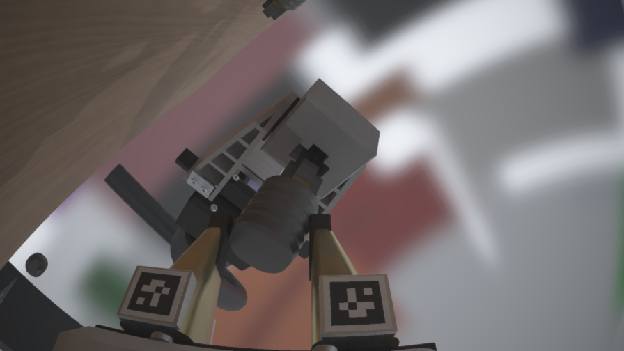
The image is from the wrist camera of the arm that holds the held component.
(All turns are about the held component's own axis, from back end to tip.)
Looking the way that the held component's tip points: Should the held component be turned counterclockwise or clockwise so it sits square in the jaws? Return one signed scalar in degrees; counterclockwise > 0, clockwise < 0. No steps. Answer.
+28
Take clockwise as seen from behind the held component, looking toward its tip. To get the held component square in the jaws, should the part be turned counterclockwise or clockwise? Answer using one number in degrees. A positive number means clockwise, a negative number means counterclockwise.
-28
